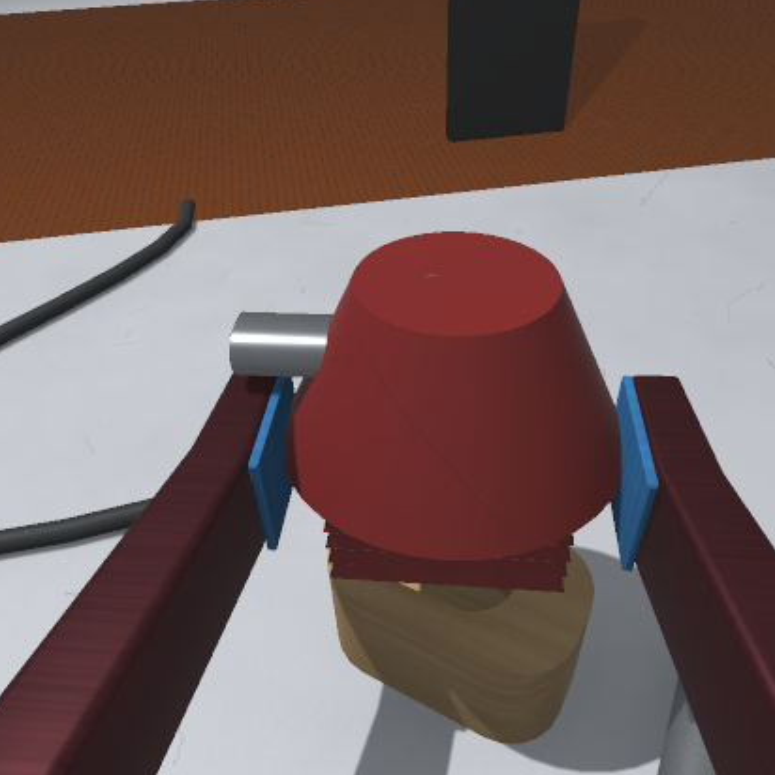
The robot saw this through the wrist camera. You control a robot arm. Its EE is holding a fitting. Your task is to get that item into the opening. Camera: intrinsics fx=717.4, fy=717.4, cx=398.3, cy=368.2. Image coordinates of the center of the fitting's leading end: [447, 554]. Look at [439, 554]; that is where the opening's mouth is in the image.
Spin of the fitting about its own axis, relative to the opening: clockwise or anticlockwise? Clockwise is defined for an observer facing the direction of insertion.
anticlockwise

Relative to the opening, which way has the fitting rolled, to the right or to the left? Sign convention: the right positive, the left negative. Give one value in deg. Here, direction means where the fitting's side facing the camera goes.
24.1

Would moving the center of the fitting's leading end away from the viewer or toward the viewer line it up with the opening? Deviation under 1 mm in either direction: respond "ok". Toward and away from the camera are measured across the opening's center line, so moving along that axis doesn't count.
away

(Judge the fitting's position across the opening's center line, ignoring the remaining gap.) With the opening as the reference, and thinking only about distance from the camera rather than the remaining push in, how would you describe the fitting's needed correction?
Further from the camera

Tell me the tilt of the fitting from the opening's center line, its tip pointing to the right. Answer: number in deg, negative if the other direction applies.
0.0

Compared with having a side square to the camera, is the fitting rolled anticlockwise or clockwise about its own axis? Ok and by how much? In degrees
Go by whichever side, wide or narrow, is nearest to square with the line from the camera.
clockwise, 0.5°

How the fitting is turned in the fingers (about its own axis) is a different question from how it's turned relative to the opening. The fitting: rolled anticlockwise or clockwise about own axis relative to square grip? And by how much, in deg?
0.0°

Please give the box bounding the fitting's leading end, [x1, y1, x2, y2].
[389, 528, 505, 582]

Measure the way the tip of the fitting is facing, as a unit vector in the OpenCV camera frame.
[0.03, 0.76, 0.64]

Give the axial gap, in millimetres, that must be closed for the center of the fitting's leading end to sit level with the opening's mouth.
4.7 mm

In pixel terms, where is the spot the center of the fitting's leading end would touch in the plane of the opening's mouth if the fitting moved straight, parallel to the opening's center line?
[446, 568]

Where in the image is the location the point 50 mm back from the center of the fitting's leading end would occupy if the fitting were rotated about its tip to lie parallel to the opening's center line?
[453, 362]

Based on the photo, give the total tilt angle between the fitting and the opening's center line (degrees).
0.0°
